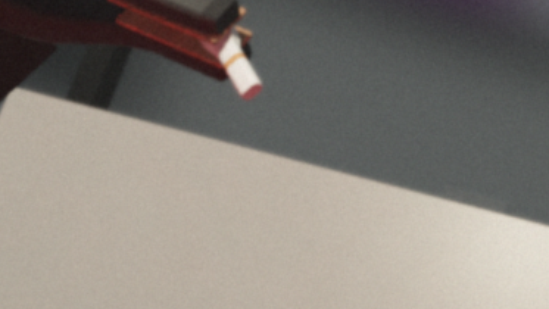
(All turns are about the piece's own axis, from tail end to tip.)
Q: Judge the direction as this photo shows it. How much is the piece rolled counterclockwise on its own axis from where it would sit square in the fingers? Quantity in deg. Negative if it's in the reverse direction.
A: 26.3
